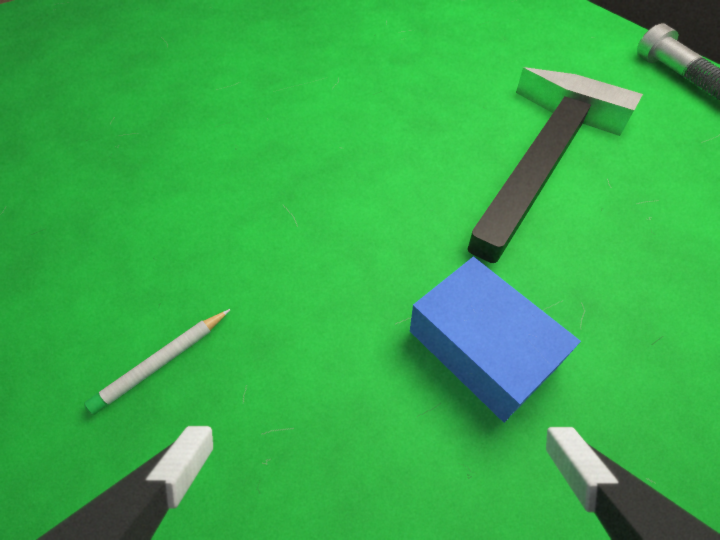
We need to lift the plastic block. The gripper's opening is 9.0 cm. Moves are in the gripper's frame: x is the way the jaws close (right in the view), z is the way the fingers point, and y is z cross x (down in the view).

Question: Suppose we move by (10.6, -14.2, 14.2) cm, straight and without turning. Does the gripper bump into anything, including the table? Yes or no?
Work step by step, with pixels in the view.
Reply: Path of the gripper's tip: (377, 438) to (576, 39)
Height above the table: 12.7 cm to 12.7 cm
Nothing is in the way.
Answer: No
